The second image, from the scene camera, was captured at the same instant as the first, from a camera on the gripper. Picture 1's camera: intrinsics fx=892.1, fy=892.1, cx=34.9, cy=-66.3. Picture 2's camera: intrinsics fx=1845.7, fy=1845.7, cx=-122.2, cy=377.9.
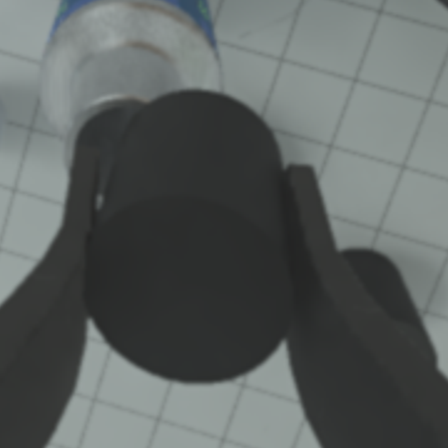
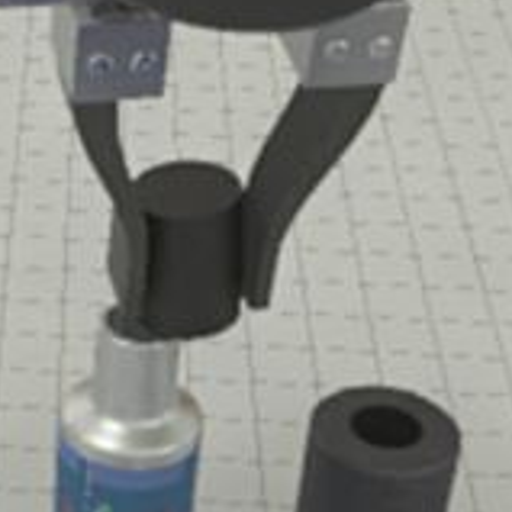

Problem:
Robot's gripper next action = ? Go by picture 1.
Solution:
Tilt the gripped cap's rear end 6° to the right, pivoting on its leading end. Move the gripped cap 10 mm to the left. Then slide it straight on.
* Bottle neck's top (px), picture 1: (125, 155)
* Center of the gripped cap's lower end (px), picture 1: (199, 164)
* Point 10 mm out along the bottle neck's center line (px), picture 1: (122, 190)
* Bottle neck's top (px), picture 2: (139, 320)
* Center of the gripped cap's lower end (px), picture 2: (187, 310)
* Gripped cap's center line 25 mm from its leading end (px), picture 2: (186, 208)
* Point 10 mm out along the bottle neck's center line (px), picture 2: (142, 280)
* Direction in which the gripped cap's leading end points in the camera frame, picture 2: [0.11, 0.80, 0.59]
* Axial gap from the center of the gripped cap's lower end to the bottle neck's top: 2 mm
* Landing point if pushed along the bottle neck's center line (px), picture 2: (186, 316)
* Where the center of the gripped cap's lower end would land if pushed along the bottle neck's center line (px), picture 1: (198, 159)
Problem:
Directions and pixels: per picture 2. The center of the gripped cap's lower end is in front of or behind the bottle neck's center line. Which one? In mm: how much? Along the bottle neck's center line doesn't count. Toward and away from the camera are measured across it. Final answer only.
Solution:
Behind, 3 mm
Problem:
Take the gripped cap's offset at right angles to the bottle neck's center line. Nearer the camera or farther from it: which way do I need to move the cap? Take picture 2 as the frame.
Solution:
Nearer the camera.
